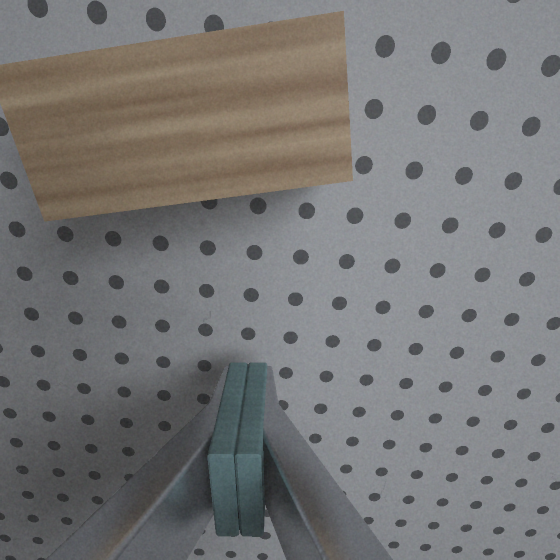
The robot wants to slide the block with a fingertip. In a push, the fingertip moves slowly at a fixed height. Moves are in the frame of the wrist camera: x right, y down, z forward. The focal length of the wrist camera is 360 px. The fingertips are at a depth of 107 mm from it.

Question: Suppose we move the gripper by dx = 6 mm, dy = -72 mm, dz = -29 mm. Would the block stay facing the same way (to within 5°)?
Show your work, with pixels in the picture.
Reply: The push goes from [249, 396] to [264, 107].
In the picture, it goes mostly up.
The center of mass is at [195, 128].
The push's line passes right of the center of mass.
Pushing up, right of the center of mass, turns it counterclockwise.
Answer: No.

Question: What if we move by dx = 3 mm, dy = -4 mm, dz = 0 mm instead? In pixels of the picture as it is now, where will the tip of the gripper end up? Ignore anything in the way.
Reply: [258, 383]

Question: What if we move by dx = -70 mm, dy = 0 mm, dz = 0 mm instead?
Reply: [13, 396]
